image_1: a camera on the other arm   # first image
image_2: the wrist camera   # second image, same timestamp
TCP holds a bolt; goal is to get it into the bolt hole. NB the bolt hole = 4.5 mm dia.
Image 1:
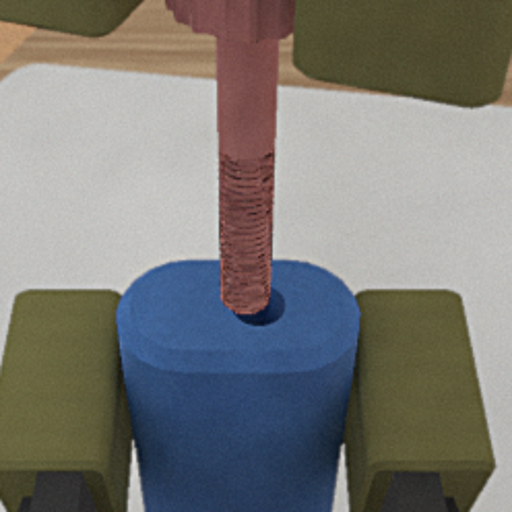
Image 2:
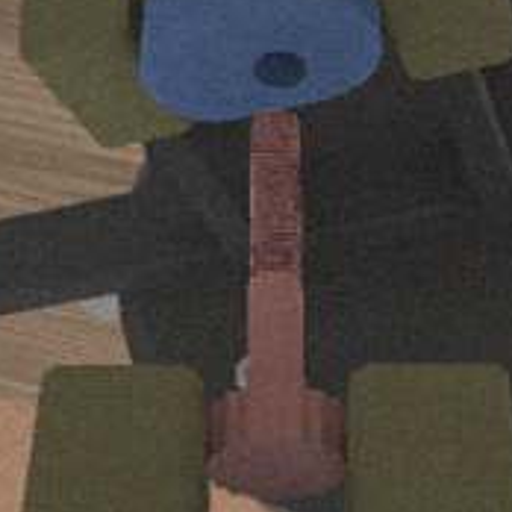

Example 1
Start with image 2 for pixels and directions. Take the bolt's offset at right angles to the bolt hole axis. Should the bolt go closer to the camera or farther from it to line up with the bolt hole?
Closer
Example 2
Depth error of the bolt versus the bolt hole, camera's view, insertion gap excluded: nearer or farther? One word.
farther
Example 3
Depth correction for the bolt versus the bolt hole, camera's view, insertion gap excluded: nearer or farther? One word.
nearer
